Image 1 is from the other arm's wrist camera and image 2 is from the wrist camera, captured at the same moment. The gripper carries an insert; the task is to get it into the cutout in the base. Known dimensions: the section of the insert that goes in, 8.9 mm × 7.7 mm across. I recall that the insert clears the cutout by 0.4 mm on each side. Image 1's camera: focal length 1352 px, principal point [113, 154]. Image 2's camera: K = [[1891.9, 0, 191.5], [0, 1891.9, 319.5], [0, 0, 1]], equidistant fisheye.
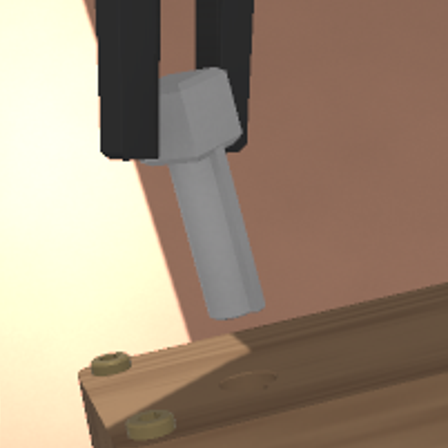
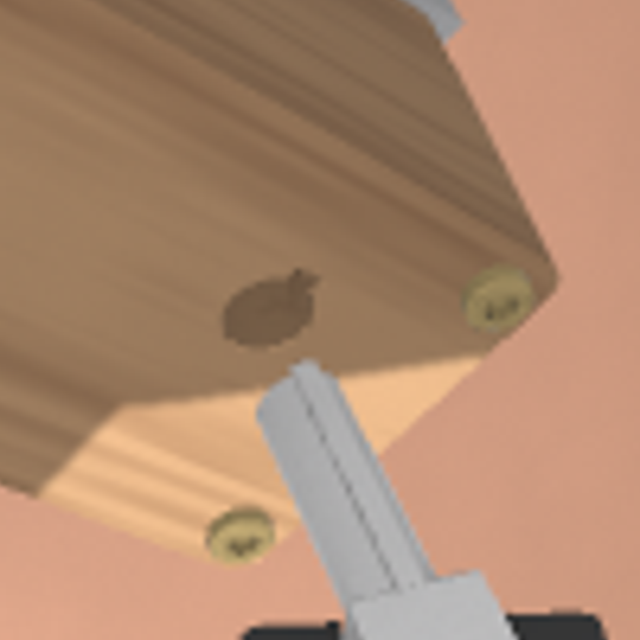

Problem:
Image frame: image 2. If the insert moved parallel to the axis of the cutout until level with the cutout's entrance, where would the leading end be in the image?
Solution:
[269, 315]

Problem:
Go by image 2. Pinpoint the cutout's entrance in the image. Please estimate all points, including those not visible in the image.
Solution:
[269, 316]

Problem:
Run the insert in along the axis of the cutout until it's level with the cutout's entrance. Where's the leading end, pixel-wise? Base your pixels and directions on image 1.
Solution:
[248, 380]

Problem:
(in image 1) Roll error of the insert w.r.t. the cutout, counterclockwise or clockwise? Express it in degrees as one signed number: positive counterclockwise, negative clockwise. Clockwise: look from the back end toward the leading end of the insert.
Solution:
+39

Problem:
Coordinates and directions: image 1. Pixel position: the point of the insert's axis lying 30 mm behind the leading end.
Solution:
[182, 114]

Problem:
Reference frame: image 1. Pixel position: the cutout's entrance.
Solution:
[247, 380]

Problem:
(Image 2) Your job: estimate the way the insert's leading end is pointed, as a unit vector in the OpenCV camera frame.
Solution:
[-0.30, -0.67, 0.68]

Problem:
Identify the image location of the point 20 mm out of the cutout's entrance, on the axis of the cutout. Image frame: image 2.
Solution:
[325, 484]

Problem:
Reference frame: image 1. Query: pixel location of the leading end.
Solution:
[234, 310]

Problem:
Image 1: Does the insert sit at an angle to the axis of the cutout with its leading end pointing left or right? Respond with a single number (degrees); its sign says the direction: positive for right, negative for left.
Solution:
+4

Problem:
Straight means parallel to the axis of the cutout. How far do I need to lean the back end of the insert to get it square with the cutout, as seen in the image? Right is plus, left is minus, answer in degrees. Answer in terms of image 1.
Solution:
4°

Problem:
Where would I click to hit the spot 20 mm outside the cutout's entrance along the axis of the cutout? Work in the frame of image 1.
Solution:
[222, 248]

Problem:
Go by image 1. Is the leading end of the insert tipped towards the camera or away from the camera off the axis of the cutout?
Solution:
away

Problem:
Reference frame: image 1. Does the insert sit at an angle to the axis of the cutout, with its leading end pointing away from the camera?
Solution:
yes

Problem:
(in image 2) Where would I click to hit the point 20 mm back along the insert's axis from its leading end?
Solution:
[383, 581]

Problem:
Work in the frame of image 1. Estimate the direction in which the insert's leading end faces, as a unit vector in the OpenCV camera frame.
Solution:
[0.27, 0.95, 0.17]

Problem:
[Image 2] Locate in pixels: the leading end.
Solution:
[297, 401]

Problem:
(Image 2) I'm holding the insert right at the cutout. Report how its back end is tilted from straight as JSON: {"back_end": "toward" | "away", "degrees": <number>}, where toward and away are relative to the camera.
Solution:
{"back_end": "away", "degrees": 2}

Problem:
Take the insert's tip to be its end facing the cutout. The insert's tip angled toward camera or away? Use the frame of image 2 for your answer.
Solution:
toward
